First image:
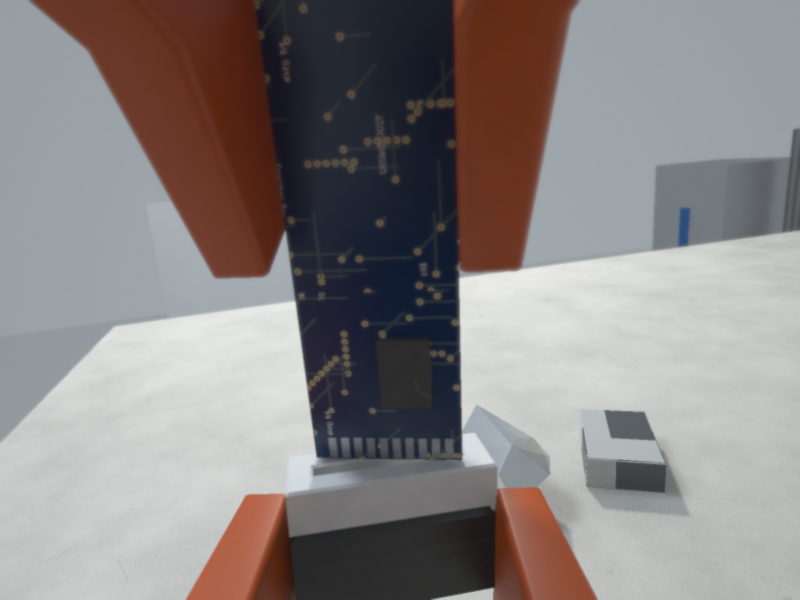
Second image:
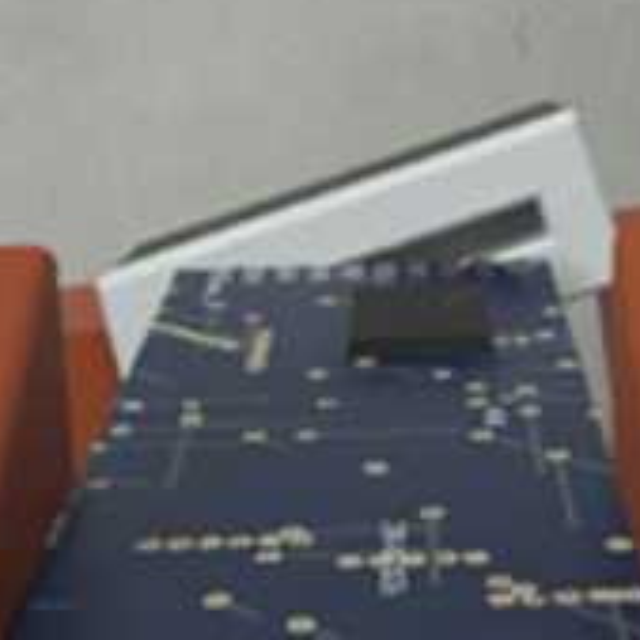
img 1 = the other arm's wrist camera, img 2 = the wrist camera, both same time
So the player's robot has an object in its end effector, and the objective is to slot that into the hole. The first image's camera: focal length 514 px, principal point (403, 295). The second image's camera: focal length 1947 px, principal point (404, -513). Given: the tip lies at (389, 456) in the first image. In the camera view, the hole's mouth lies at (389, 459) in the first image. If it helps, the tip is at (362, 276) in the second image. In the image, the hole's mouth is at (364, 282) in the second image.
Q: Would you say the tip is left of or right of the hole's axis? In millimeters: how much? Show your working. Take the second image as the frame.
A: Tip at (362, 276), hole at (364, 282)
Gap along the axis ≈ 0.3 mm
Pushed straight in, it lands at (362, 275)
Its miss has a component of 1.9 px left
Scale that way ≈ 16.17 px/mm
Offset = 1.9 / 16.17 = 0.1 mm
Final answer: Left, 0.1 mm
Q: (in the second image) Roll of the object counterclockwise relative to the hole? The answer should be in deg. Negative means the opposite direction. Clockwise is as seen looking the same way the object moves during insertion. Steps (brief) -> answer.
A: Across its tip, its midline runs from (177, 282) to (548, 270)
Matched to the hole, that would run from (185, 338) to (538, 215)
So it's rolled about 17° clockwise
Final answer: -17
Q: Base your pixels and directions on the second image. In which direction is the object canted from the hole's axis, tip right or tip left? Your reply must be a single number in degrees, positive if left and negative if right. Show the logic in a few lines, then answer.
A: Tip at (362, 276)
50 mm back along its center line: (334, 612)
If it were straight, that would be at (344, 449)
The difference has a component of 9.1 px left
At about 27.31 px/mm, that's 9.1 / 27.31 = 0.3 mm
Its back end leans asin(0.3 / 50) = 0° that way
Final answer: 0
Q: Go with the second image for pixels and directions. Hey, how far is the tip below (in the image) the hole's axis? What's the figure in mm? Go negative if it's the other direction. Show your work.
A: Tip at (362, 276), hole at (364, 282)
Gap along the axis ≈ 0.3 mm
Pushed straight in, it lands at (362, 275)
Its miss has a component of 6.3 px up in the image
Scale that way ≈ 17.33 px/mm
Offset = 6.3 / 17.33 = 0.4 mm
Final answer: -0.4
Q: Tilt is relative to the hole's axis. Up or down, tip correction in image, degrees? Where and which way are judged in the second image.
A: Down 6°
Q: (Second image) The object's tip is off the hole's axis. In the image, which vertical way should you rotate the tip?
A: Down
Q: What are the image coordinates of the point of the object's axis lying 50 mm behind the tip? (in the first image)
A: (363, 120)
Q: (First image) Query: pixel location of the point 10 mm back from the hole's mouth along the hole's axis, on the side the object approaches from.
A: (386, 401)
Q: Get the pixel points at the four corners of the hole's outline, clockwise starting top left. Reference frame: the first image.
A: (312, 466), (460, 446), (464, 453), (313, 474)
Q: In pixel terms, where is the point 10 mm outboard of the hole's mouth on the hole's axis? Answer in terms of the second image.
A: (362, 305)
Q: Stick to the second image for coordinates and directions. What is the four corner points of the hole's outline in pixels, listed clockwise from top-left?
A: (175, 327), (538, 198), (551, 237), (186, 367)
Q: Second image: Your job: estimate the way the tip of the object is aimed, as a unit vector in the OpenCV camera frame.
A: [0.00, 0.16, 0.99]
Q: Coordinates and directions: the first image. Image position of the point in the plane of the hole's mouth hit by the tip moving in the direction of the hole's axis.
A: (389, 458)
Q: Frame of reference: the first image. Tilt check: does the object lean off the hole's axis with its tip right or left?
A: Right
